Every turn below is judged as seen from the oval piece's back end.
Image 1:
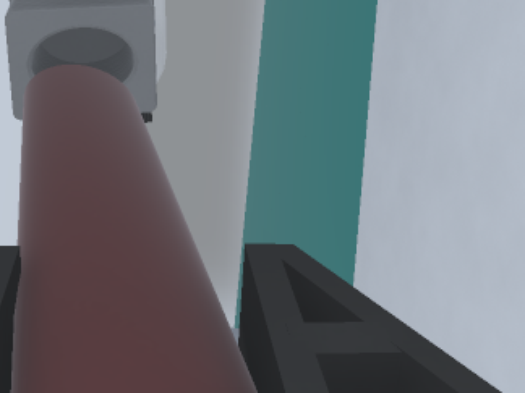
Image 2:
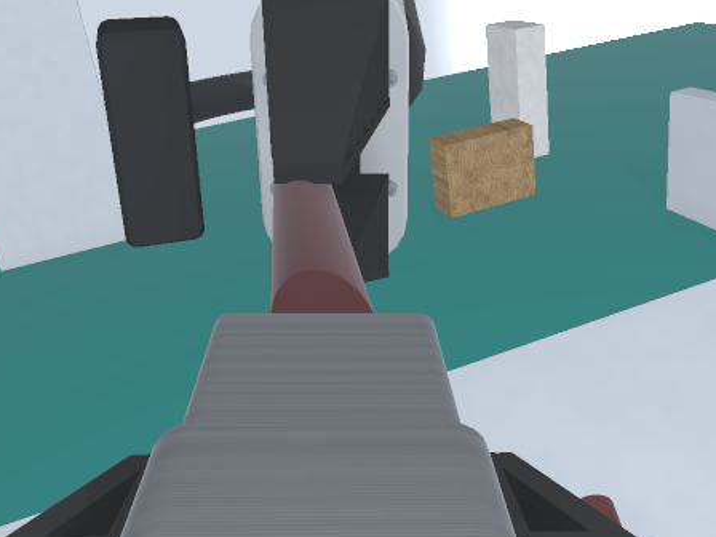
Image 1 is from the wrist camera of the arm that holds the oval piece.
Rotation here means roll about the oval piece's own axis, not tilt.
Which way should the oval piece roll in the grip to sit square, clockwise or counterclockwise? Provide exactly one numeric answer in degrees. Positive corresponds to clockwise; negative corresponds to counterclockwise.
-22
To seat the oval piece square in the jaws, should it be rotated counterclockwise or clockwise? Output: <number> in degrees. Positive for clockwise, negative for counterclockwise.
-22
